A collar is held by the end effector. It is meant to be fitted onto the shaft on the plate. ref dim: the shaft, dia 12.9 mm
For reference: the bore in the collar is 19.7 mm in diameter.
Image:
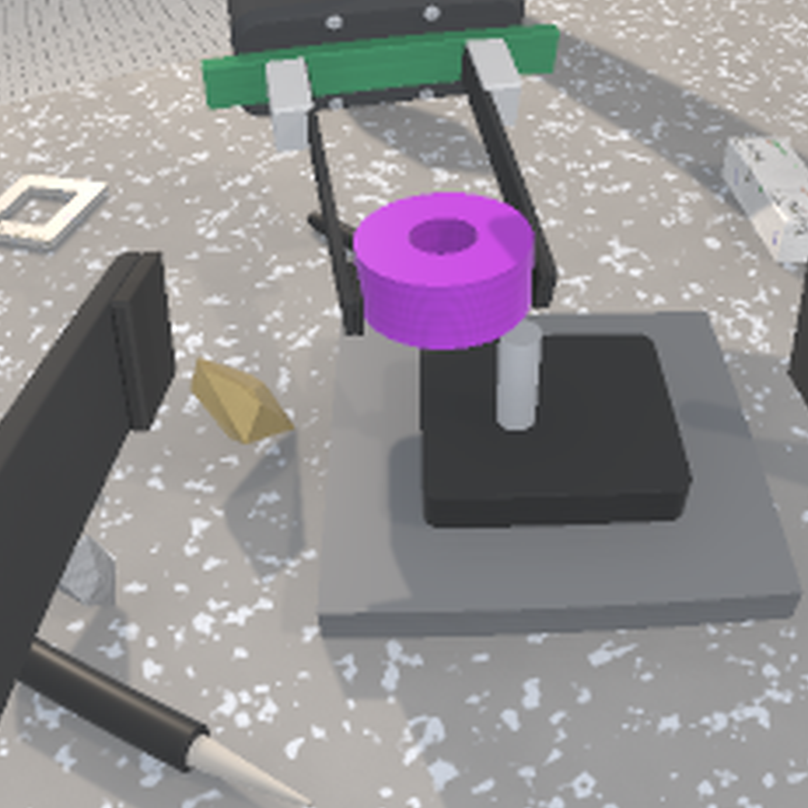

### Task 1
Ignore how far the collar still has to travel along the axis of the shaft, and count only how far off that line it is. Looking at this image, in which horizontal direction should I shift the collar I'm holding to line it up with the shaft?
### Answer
To the right.

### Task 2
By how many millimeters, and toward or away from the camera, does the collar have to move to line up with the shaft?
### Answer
5.2 mm away from the camera.
